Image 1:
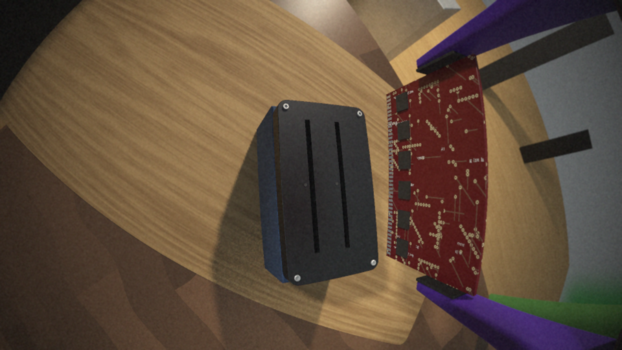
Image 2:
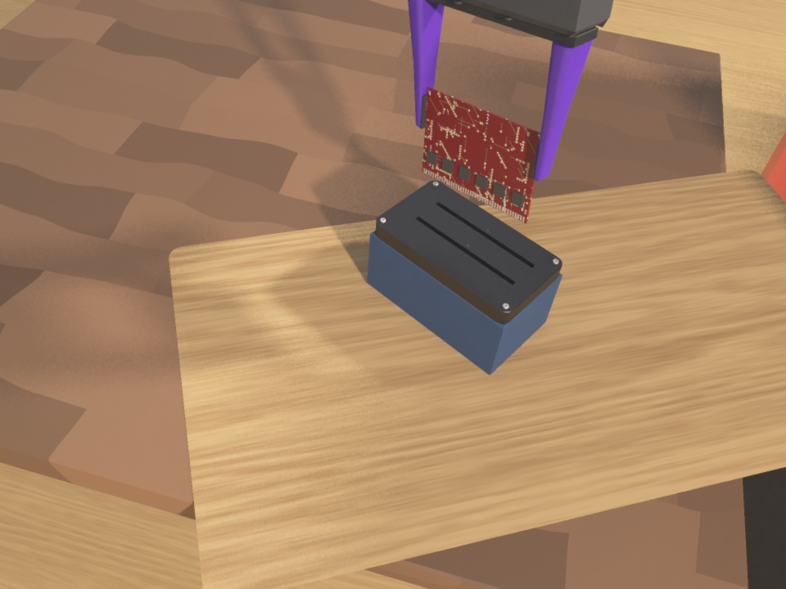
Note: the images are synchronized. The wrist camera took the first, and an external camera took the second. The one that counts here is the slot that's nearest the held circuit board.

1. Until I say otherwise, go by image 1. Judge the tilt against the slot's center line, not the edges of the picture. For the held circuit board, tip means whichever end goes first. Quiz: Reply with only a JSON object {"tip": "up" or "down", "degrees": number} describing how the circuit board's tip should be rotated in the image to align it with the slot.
{"tip": "down", "degrees": 7}
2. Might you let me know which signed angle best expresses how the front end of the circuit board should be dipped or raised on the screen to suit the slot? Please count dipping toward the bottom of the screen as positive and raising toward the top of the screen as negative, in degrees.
+7°
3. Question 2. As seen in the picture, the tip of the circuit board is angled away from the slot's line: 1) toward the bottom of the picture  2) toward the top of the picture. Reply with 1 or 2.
2
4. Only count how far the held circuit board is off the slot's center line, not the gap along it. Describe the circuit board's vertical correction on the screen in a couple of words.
Move it up
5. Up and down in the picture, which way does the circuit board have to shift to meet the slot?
Up
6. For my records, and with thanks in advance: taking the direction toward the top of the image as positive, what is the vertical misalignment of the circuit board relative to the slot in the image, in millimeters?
-1.5 mm
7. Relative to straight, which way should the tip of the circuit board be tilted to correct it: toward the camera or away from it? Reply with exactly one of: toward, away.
toward
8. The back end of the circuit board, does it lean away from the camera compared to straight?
No
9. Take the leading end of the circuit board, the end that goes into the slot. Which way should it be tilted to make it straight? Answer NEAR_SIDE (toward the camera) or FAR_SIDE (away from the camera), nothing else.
NEAR_SIDE
